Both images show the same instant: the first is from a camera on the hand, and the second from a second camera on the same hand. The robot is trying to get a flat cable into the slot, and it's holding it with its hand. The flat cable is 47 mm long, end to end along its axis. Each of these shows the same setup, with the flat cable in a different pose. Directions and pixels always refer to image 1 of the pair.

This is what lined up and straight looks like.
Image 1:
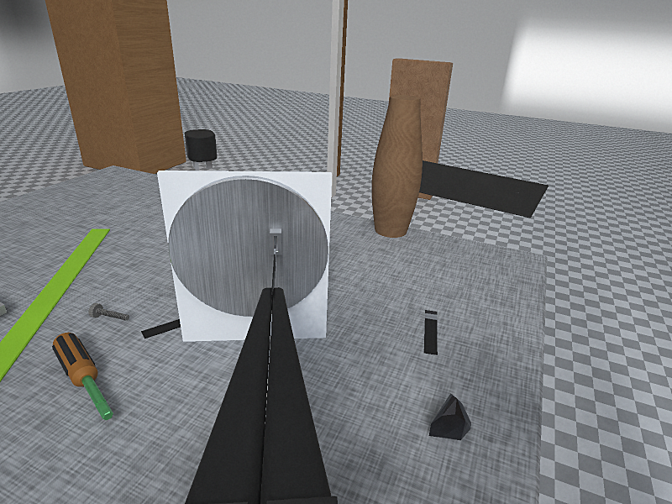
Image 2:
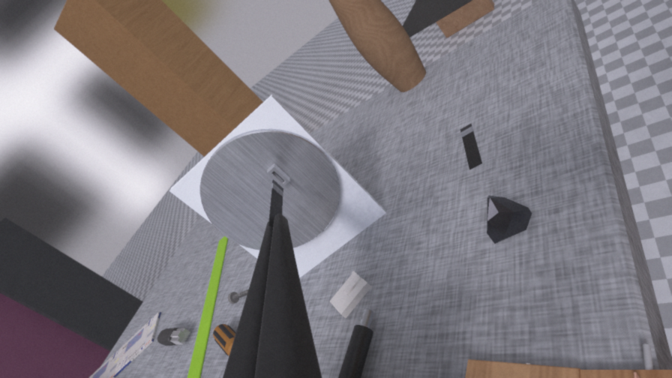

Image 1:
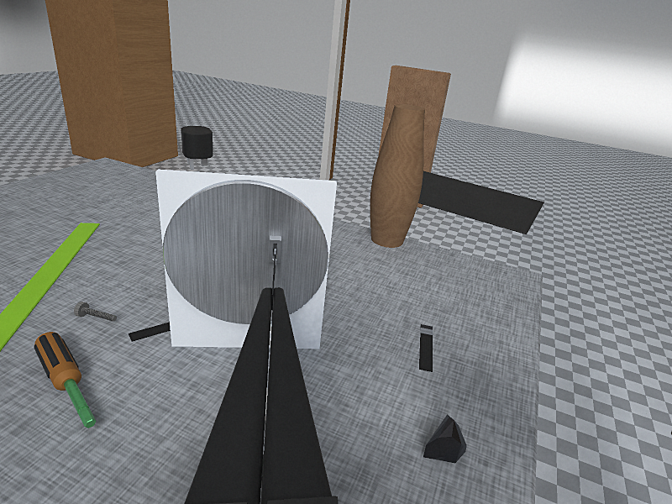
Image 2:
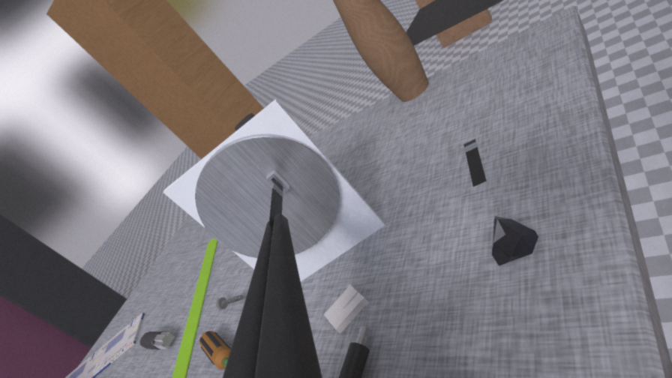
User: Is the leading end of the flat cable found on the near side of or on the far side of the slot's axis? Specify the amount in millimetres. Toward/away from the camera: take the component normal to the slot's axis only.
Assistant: 0 mm

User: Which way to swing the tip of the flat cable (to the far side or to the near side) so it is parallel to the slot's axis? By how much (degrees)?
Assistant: 0°

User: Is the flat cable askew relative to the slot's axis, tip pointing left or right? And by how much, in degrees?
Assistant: 0°

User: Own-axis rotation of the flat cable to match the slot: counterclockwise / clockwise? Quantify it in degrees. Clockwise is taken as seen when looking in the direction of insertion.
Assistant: 1° clockwise

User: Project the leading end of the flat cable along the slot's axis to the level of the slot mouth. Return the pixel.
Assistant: (275, 251)

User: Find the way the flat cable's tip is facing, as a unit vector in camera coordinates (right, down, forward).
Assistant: [-0.09, -0.47, 0.88]

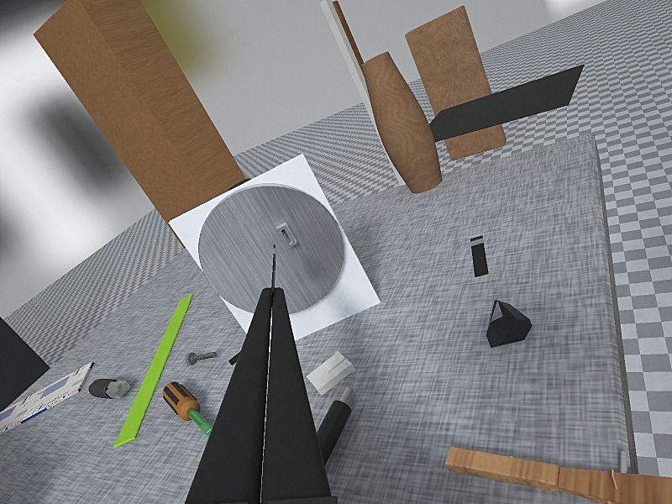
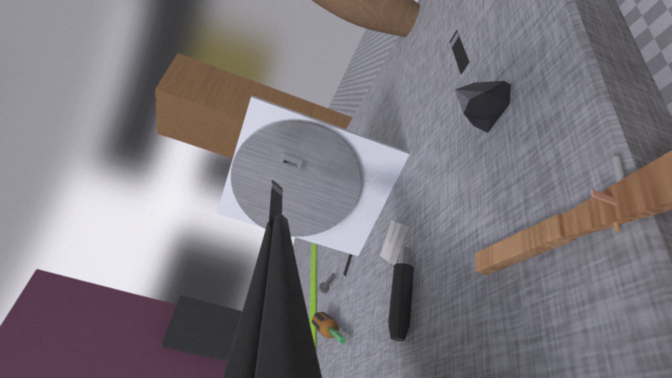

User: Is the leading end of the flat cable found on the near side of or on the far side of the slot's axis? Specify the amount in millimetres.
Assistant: 3 mm to the near side

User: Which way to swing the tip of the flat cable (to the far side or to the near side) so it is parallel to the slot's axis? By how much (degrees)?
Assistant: 4° to the far side

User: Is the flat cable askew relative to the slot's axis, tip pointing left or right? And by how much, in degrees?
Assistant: 3° left

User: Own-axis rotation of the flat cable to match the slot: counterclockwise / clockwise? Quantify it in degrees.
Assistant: 26° counterclockwise

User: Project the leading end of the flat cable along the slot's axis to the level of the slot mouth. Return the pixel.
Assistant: (278, 231)

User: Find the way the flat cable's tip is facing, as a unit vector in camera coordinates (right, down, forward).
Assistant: [-0.09, -0.48, 0.87]

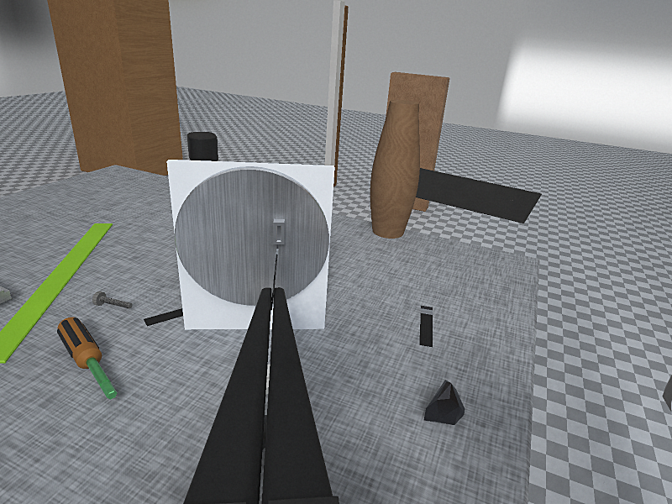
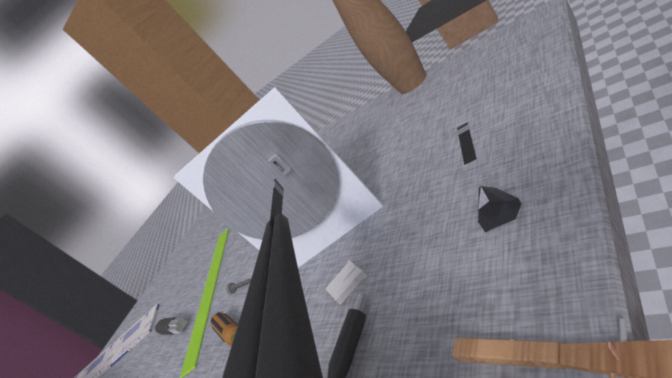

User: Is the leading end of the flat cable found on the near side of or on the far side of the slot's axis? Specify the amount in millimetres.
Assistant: 2 mm to the far side

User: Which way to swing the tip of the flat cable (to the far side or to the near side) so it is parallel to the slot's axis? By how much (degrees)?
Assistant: 2° to the far side

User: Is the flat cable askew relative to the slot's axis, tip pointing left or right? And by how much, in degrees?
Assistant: 1° right

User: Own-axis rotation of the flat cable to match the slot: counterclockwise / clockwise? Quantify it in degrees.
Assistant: 6° counterclockwise

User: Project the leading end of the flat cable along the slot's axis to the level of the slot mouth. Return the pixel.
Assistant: (277, 236)

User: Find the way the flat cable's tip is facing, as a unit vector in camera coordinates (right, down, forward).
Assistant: [-0.07, -0.47, 0.88]

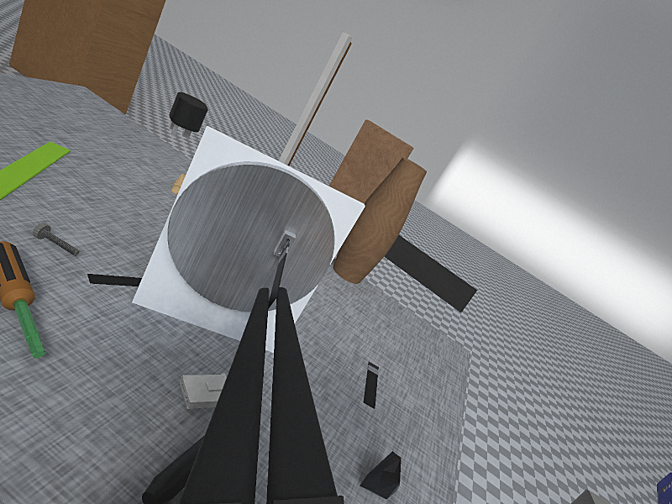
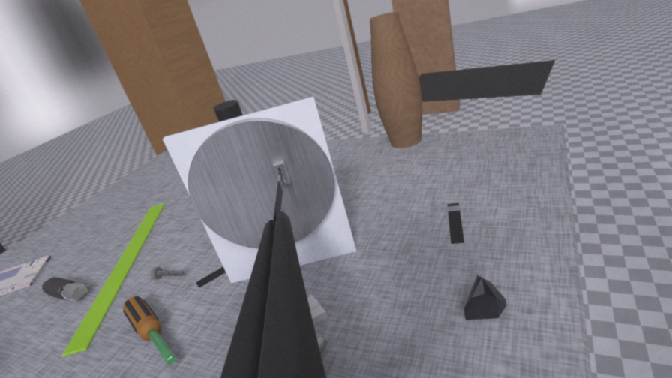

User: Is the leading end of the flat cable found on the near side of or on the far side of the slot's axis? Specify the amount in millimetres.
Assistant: 0 mm

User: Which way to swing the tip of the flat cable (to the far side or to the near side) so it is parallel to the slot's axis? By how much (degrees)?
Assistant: 5° to the far side

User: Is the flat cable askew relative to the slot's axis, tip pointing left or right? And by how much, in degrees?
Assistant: 8° right

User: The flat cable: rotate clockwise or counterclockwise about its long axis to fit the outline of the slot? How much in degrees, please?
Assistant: 3° counterclockwise

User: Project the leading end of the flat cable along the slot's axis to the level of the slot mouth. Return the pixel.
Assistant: (285, 246)

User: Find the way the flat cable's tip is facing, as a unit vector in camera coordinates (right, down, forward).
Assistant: [0.03, -0.52, 0.85]
